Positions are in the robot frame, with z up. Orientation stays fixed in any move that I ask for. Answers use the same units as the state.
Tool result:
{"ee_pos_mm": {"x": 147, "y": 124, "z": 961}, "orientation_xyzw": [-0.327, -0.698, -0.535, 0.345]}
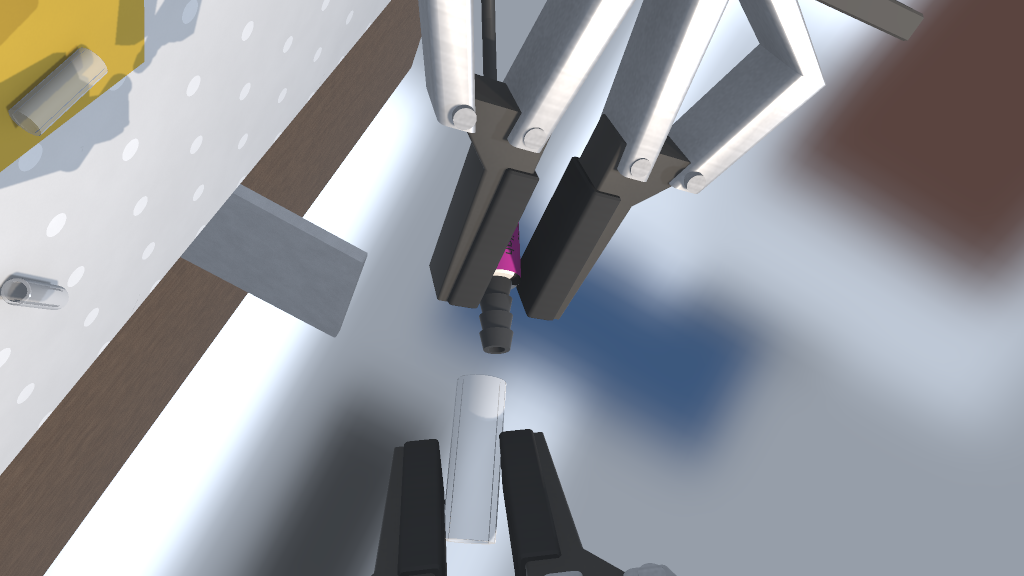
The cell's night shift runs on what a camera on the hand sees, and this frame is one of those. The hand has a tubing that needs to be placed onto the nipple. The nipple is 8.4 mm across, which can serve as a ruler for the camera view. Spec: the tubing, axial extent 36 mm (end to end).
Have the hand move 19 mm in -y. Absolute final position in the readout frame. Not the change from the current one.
{"x": 147, "y": 105, "z": 961}
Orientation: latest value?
[-0.327, -0.698, -0.535, 0.345]
